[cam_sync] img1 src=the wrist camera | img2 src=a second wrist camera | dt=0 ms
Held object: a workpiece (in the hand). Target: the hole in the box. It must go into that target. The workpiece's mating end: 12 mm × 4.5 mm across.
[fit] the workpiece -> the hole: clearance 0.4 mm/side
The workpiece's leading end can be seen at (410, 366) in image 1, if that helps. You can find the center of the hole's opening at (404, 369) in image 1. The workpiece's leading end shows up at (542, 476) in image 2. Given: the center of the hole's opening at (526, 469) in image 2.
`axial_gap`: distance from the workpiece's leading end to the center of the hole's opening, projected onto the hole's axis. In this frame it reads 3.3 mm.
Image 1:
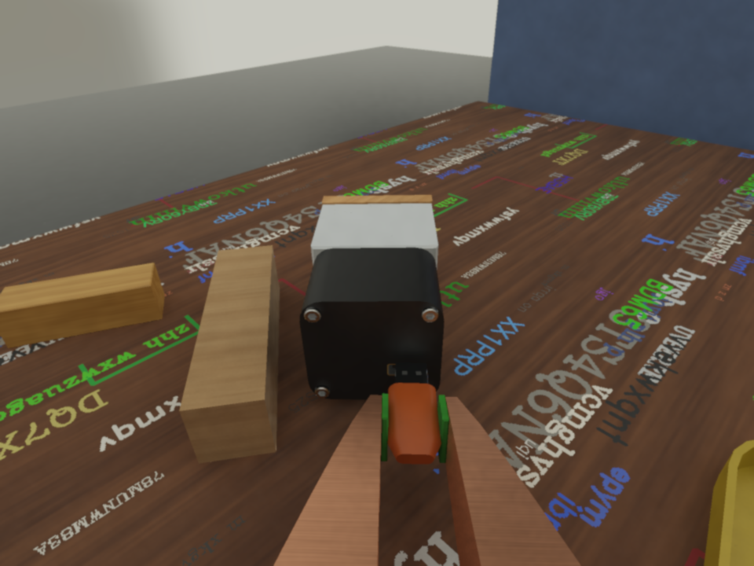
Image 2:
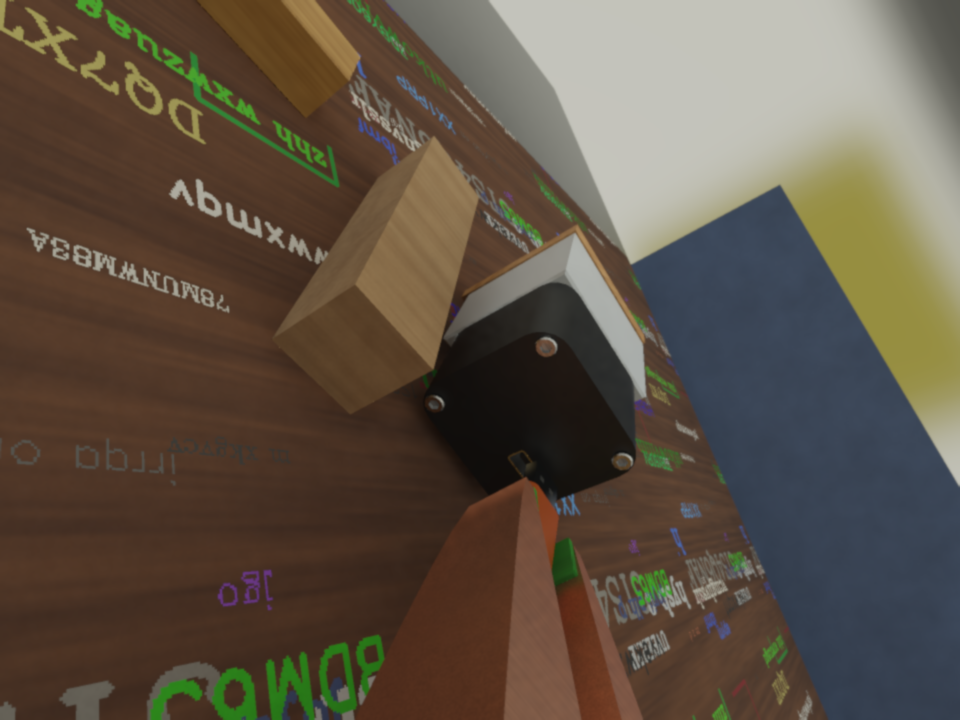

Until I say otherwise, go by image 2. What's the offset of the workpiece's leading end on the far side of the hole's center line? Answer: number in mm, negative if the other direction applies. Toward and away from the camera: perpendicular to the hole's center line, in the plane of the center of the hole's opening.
-1.3

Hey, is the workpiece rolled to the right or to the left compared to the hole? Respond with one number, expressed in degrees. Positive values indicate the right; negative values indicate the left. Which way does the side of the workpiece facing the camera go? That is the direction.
2
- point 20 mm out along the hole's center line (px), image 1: (405, 408)
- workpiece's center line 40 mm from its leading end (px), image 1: (414, 455)
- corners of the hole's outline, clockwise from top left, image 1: (388, 364), (420, 364), (420, 374), (388, 374)
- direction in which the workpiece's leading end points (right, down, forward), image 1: [0.03, -0.55, 0.83]
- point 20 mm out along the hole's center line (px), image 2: (517, 512)
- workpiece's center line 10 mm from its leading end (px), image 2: (538, 497)
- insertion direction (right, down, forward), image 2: [0.20, -0.46, 0.86]
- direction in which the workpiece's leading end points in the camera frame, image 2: [0.20, -0.46, 0.86]
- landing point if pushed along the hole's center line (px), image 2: (543, 469)
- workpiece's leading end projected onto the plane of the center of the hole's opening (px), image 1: (410, 360)

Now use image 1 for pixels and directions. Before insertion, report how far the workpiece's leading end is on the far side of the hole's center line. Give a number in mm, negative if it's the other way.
-4.6

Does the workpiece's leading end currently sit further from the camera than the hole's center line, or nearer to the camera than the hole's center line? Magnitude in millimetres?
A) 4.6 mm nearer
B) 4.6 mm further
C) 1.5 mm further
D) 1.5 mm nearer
A
